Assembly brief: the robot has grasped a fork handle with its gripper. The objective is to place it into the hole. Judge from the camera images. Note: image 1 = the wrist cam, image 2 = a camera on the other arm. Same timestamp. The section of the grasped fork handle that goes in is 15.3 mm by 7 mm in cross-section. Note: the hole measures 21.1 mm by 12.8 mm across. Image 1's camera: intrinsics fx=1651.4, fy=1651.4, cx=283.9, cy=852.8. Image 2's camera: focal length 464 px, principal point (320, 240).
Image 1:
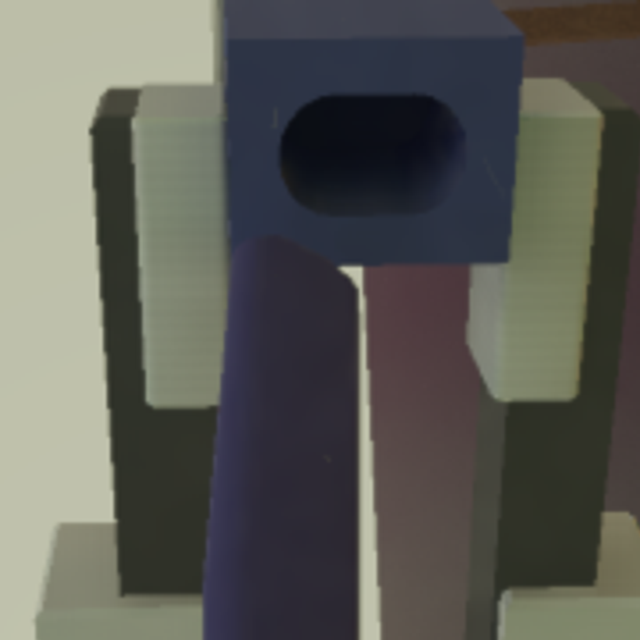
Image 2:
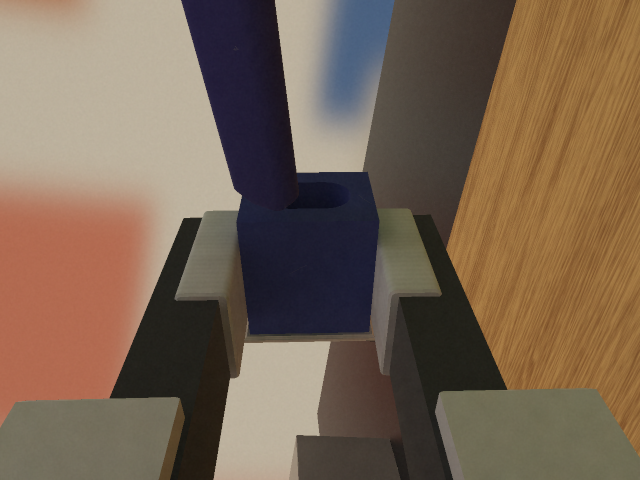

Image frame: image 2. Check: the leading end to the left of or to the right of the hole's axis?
Left
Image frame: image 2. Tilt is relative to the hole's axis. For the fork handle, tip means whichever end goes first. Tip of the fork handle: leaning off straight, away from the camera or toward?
Away
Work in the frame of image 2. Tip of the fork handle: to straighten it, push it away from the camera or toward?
Toward
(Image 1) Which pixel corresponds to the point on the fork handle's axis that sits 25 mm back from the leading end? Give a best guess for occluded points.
(291, 394)
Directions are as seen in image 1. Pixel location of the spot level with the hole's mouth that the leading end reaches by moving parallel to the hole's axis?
(294, 251)
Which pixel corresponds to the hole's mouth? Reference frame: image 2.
(307, 194)
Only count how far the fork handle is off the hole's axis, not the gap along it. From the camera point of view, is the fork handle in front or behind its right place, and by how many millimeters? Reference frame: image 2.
In front, 9.7 mm
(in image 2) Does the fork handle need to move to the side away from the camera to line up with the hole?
Yes
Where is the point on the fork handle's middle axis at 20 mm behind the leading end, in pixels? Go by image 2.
(253, 127)
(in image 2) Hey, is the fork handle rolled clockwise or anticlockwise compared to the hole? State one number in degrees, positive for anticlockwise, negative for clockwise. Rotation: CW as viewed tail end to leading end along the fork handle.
-27.8
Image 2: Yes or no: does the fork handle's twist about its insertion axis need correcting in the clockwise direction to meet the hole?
No
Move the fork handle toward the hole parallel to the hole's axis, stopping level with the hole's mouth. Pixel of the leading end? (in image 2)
(269, 217)
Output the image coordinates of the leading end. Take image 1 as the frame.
(296, 261)
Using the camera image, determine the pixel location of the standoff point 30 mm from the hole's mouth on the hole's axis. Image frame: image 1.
(399, 224)
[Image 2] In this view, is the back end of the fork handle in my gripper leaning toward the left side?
Yes
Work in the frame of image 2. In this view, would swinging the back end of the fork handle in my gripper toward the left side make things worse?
Yes
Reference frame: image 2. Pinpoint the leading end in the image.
(268, 200)
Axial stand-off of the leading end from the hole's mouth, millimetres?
4.5 mm
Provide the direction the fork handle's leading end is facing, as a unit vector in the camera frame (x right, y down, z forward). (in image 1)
[0.03, -0.77, 0.63]
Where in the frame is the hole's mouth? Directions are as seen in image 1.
(373, 156)
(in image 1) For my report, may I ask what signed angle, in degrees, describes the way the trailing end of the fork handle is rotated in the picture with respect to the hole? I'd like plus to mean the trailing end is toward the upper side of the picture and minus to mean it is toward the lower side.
-16.0°
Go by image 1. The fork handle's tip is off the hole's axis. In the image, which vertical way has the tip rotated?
Up
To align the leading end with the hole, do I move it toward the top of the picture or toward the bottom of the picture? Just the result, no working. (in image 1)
Up
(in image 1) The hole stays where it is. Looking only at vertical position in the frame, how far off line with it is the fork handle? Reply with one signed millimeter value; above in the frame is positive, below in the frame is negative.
-10.2 mm
